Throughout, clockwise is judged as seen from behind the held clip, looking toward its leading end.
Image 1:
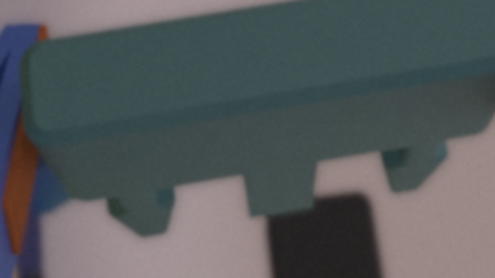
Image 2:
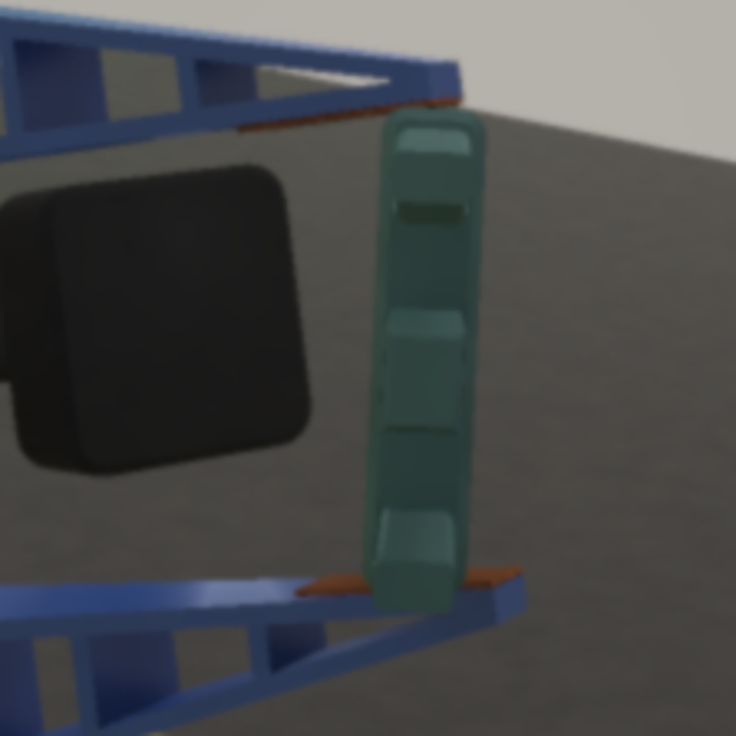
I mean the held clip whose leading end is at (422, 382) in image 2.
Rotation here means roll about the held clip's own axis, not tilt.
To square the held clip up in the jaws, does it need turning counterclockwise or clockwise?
clockwise
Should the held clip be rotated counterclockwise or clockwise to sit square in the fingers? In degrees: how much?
10 degrees clockwise
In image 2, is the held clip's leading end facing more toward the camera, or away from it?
toward
